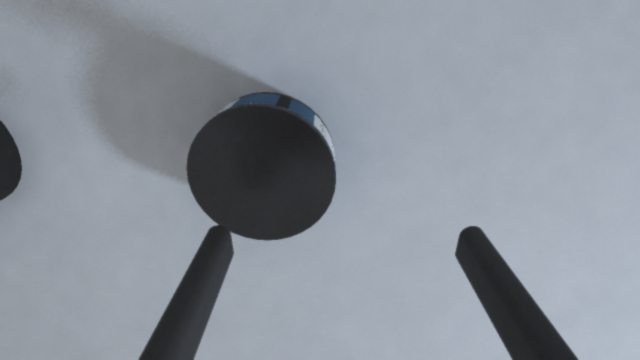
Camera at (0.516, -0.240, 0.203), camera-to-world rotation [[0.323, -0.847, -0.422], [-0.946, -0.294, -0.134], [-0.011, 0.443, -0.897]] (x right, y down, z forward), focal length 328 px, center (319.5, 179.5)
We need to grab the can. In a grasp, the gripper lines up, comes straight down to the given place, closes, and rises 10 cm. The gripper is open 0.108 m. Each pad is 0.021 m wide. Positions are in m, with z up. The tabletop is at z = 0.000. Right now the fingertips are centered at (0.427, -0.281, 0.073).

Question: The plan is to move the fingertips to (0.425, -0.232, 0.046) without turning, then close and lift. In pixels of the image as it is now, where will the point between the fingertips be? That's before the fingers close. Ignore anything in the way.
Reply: (254, 190)

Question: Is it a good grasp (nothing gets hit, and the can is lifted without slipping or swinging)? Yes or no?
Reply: No

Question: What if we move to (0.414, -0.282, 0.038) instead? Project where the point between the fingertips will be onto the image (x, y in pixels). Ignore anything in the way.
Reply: (334, 223)

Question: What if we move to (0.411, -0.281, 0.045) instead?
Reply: (331, 234)

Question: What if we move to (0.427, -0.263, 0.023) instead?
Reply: (311, 184)

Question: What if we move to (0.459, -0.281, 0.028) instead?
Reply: (359, 151)
